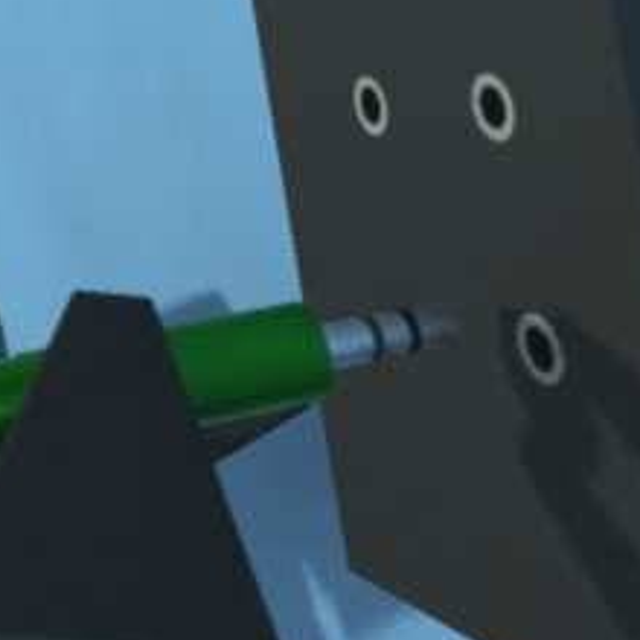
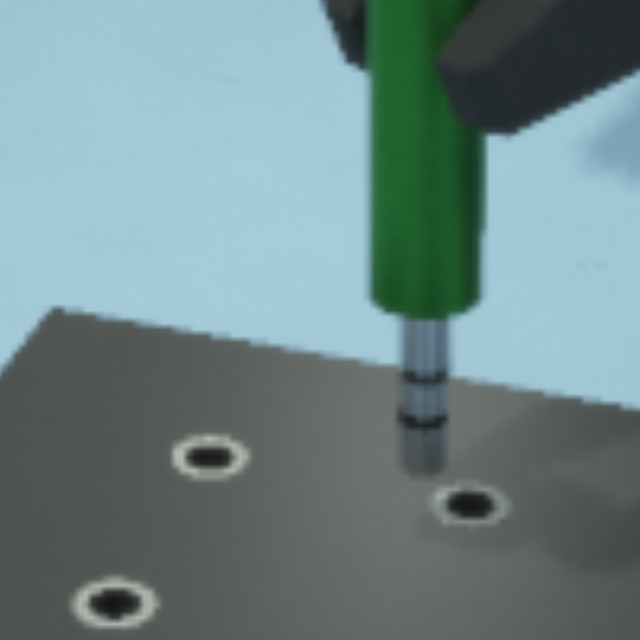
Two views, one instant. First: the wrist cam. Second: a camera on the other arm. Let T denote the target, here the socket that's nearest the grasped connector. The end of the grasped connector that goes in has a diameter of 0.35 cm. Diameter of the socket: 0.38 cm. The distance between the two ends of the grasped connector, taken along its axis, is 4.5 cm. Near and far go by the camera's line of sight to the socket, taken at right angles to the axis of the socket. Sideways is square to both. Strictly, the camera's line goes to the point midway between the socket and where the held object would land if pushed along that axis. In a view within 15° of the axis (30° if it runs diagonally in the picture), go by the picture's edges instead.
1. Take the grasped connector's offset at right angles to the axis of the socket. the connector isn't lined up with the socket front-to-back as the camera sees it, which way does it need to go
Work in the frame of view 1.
forward, toward the camera

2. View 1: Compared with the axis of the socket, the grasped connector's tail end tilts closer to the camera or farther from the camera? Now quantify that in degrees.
1° closer

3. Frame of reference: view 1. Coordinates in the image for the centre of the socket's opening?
[539, 348]

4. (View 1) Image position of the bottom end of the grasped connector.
[451, 322]

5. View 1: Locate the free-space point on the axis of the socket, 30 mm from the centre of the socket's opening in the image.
[216, 428]

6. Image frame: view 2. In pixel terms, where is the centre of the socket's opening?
[470, 505]

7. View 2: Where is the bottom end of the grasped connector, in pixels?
[422, 469]

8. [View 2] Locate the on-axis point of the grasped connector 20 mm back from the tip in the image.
[426, 212]

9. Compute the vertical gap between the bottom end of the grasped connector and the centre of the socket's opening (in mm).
5.2

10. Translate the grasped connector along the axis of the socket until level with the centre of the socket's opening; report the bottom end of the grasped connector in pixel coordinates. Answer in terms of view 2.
[419, 530]

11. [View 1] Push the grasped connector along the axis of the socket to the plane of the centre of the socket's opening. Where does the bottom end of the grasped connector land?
[502, 310]

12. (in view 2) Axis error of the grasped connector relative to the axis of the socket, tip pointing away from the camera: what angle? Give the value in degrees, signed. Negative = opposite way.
-1
